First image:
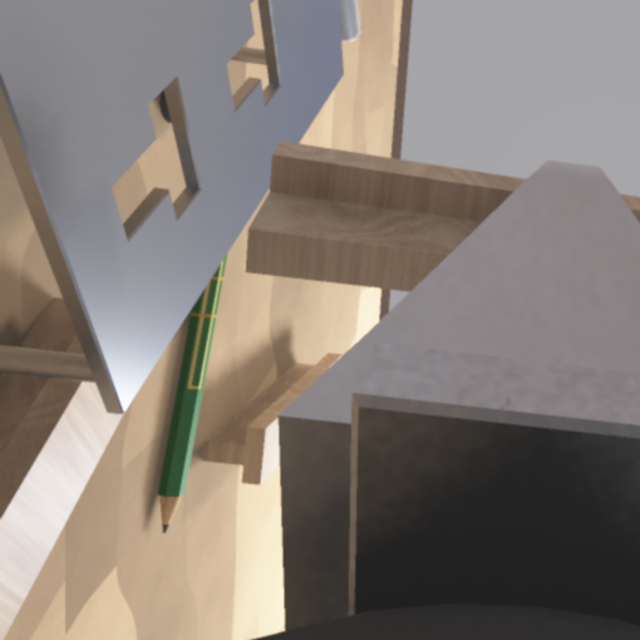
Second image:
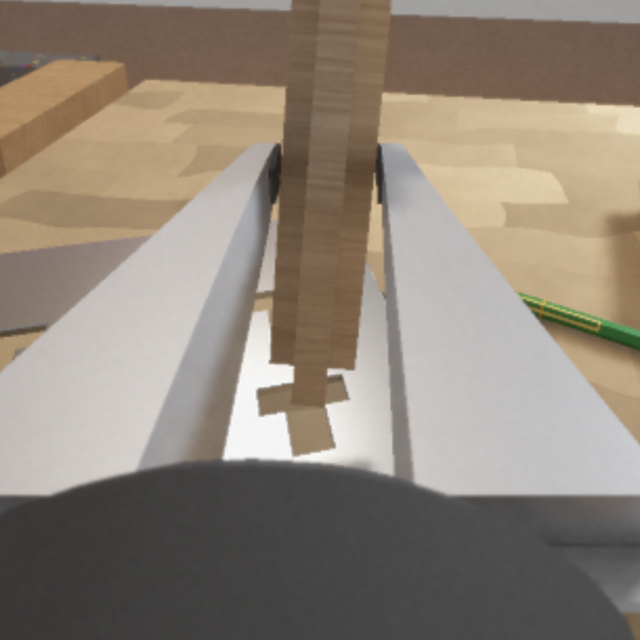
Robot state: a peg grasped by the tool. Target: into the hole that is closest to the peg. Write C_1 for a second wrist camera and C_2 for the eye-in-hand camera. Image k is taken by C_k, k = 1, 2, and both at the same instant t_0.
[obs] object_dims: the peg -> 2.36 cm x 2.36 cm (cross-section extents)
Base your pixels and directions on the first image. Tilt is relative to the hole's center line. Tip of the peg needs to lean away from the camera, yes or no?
Yes
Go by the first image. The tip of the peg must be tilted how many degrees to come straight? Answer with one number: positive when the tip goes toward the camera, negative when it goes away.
-10°
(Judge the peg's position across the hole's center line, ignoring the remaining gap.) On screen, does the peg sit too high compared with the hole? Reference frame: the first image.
No
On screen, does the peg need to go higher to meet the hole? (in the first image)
Yes
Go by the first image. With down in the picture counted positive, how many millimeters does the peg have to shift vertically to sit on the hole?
-7 mm
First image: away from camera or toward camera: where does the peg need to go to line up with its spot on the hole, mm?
away from camera, 8 mm
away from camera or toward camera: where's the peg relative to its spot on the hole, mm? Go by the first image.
toward camera, 8 mm
